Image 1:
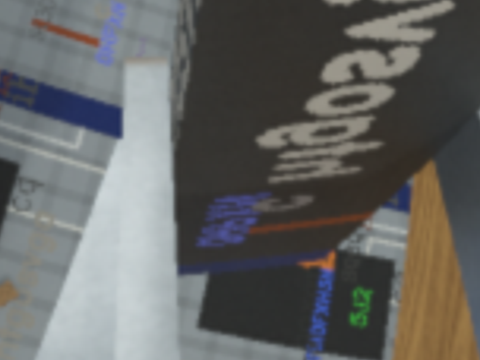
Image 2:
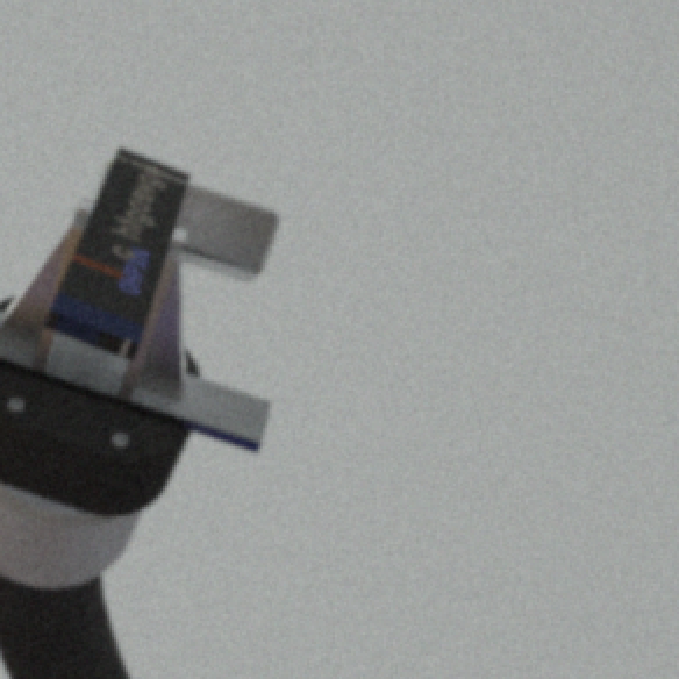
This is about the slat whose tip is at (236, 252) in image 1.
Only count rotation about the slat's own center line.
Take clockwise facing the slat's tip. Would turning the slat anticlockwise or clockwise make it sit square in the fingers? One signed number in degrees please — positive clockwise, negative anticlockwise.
-4

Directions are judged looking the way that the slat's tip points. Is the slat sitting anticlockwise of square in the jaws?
Yes

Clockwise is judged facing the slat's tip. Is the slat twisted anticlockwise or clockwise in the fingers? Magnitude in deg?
Clockwise, 4°
